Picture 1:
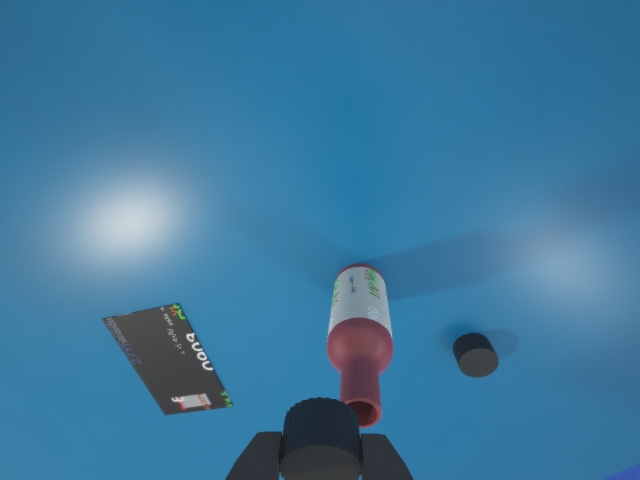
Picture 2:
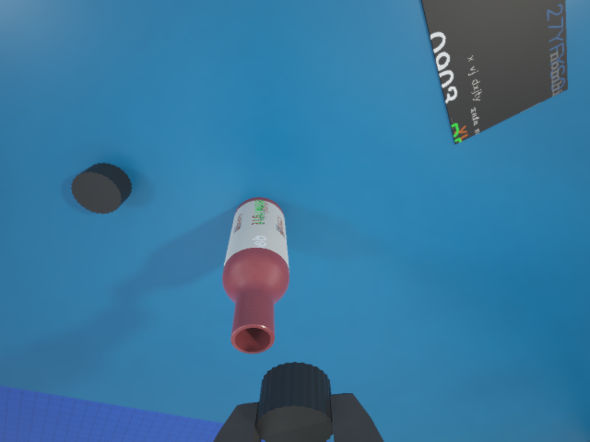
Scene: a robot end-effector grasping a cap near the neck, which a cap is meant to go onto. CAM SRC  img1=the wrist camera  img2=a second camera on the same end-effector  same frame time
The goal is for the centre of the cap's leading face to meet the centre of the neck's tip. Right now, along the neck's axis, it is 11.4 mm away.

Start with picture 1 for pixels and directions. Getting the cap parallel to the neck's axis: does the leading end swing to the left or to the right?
right
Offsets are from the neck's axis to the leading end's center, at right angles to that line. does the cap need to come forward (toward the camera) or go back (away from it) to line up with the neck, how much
back, 9.6 mm
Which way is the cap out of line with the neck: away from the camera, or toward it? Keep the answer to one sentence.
It is out of line toward the camera.
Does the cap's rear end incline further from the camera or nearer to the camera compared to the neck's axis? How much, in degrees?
3.4° further
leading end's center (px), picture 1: (321, 421)
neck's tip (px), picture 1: (359, 413)
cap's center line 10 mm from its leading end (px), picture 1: (320, 459)
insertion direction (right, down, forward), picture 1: [0.10, -0.41, 0.91]
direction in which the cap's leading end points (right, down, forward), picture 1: [0.01, -0.47, 0.88]
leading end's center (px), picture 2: (296, 385)
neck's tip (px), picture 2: (252, 340)
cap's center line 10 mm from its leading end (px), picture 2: (295, 419)
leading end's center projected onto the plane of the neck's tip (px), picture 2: (293, 352)
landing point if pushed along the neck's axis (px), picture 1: (325, 388)
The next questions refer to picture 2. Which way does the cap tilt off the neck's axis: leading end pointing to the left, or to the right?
right
